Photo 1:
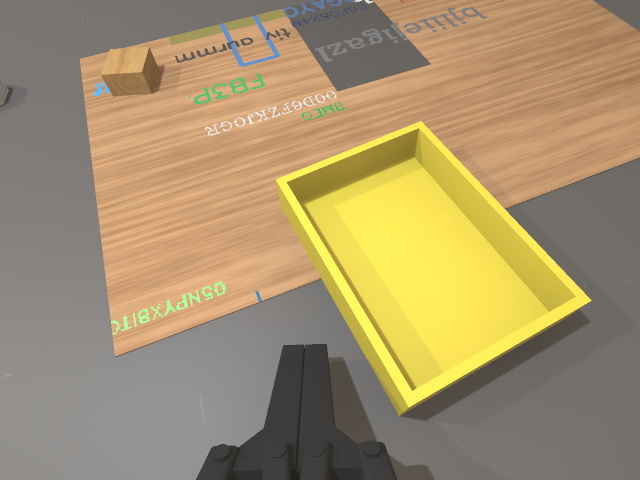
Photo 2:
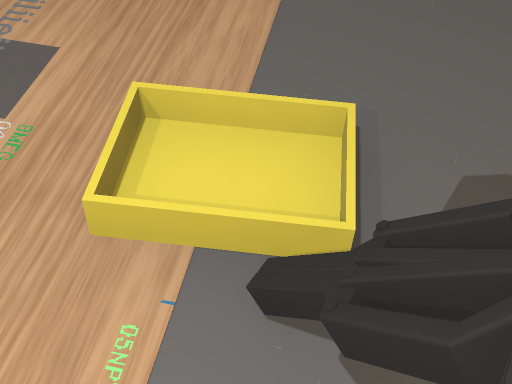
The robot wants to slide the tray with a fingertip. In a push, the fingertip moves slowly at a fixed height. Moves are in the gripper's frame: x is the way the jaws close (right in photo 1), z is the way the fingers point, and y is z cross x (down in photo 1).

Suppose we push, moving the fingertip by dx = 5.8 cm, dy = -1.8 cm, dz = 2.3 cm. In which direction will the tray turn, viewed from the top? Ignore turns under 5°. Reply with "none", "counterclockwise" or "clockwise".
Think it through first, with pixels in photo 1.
The push goes from (305, 360) to (438, 289).
In photo 1, it goes mostly right.
The center of mass is at (410, 251). Projected to the push's height, it's at (411, 247).
The push's line passes below the center of mass.
Pushing right, below the center of mass, turns it counterclockwise.
Answer: counterclockwise

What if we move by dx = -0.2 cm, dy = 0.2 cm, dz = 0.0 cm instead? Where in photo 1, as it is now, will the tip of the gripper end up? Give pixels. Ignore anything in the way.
(300, 364)

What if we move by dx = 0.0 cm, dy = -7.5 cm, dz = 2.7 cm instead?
(298, 160)
